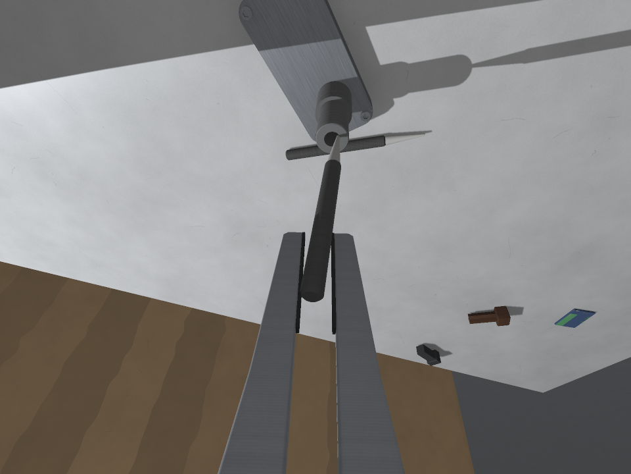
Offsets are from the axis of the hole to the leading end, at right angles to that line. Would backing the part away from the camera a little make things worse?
No
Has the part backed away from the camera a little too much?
No
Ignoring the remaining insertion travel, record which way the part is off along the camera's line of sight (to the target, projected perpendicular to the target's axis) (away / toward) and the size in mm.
Toward, 1.8 mm
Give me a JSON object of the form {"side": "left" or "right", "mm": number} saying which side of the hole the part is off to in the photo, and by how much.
{"side": "right", "mm": 2.9}
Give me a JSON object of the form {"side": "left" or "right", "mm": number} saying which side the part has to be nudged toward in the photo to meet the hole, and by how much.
{"side": "left", "mm": 2.9}
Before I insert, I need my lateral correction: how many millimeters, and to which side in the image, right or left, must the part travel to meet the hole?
2.9 mm, left
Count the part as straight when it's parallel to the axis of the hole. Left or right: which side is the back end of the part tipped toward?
Left
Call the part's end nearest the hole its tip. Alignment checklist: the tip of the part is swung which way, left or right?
right
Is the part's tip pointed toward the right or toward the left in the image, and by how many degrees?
Toward the right, 3.8°
